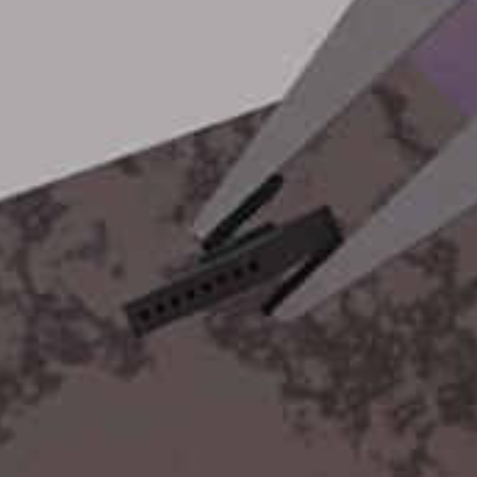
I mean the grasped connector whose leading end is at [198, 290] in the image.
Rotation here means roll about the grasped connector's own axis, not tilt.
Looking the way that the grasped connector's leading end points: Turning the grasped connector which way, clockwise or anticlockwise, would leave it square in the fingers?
clockwise
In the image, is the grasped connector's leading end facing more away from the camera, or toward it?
toward
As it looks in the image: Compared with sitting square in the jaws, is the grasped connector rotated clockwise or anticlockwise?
clockwise
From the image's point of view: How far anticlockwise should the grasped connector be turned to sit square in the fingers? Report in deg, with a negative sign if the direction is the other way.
20
